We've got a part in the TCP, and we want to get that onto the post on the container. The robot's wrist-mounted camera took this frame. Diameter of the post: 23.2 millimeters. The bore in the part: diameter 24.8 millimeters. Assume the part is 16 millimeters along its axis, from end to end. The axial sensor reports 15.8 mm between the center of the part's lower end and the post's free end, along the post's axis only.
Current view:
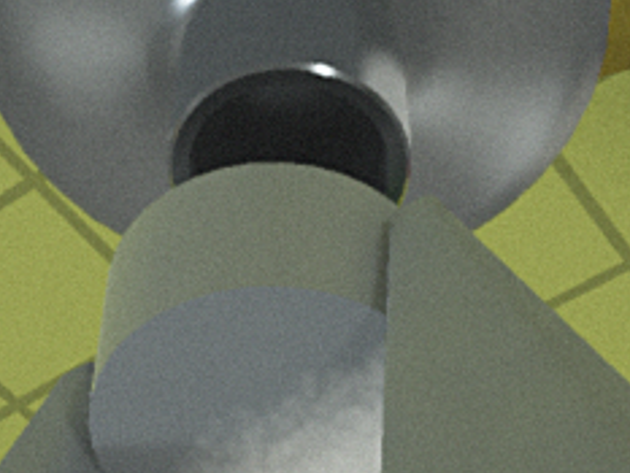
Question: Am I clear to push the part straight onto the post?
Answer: No. Shift the part 1 mm right and 3 mm towards the camera. Then push it straight on.
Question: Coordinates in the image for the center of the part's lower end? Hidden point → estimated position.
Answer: (274,298)
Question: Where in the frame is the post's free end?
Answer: (289,170)
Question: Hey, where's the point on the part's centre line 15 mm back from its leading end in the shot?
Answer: (272,416)
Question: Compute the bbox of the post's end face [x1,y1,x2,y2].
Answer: [171, 69, 406, 262]
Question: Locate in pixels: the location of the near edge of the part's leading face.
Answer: (276,160)
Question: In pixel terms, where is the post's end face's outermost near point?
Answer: (291,69)
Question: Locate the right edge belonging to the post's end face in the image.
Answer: (406,173)
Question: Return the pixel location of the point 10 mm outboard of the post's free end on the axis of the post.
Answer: (288,234)
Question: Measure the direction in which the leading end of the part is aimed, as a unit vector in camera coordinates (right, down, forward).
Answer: [-0.02, -0.63, 0.78]
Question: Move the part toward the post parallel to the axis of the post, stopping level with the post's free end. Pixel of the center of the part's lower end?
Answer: (276,193)
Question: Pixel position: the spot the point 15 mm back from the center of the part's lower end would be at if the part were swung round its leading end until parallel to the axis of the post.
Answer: (270,416)
